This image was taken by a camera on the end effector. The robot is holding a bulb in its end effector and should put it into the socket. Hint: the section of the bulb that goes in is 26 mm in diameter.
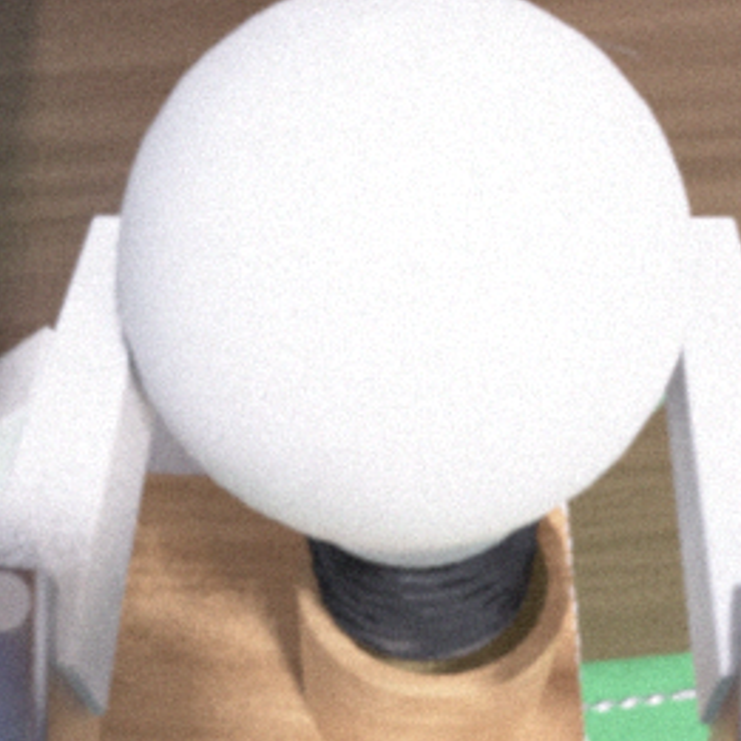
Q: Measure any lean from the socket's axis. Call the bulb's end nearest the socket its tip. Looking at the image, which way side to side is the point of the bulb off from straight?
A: Right

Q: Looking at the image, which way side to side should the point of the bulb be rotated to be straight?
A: Left

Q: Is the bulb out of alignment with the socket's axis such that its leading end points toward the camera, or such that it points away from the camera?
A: away

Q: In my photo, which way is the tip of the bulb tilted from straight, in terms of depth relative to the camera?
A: Away from the camera

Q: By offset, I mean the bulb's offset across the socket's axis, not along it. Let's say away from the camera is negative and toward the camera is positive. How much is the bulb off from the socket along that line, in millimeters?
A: +0.7 mm

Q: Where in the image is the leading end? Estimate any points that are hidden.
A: (425,567)

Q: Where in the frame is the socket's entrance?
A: (434,573)

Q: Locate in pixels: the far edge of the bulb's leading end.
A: (434,483)

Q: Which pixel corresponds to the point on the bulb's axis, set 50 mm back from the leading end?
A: (407,303)

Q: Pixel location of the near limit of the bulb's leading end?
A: (415,658)

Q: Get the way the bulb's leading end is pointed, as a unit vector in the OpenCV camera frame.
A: [0.00, 0.72, 0.70]

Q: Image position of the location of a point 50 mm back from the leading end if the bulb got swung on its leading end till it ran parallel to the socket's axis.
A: (454,286)

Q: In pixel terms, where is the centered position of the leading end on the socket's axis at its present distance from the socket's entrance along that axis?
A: (435,563)

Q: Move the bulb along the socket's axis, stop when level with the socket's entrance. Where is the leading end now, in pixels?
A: (424,577)

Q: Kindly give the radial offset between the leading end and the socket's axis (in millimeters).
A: 1.4 mm

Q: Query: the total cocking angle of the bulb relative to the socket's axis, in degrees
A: 5°
